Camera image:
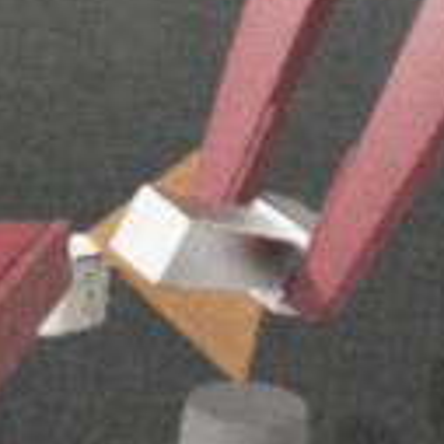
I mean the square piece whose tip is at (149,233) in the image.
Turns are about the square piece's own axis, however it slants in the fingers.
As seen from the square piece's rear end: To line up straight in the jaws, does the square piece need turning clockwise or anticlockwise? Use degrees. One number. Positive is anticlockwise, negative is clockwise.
-4.6
